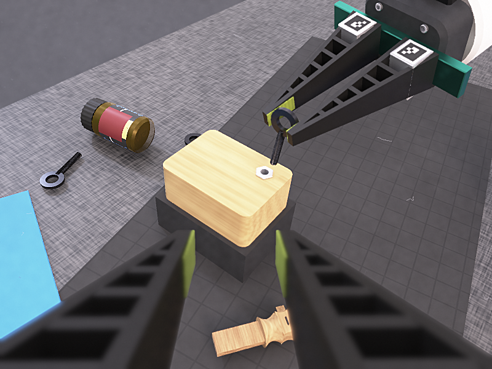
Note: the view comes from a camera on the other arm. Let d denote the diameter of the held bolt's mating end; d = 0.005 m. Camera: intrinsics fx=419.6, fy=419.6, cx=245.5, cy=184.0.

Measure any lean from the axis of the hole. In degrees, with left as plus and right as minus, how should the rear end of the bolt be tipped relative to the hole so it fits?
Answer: +5°

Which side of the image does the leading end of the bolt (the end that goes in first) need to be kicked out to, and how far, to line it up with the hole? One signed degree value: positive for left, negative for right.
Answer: -5°

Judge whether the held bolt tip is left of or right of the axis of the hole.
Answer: right

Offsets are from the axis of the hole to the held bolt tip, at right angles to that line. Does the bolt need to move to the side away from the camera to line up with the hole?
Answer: No

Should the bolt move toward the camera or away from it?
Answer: toward

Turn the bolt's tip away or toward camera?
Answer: toward

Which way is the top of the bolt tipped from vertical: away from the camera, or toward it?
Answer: toward

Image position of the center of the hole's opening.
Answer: (264, 171)

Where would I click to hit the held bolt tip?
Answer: (273, 162)

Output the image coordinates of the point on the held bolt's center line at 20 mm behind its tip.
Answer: (279, 140)

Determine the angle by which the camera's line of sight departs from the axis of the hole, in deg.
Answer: 47

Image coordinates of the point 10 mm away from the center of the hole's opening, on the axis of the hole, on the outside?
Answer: (266, 160)

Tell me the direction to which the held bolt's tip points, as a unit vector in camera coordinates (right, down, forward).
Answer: [-0.14, 0.64, 0.76]

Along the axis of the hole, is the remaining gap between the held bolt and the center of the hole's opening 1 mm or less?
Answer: no

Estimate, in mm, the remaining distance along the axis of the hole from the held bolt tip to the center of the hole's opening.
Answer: 4.6 mm

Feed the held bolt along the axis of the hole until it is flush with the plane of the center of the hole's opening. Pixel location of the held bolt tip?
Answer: (272, 168)
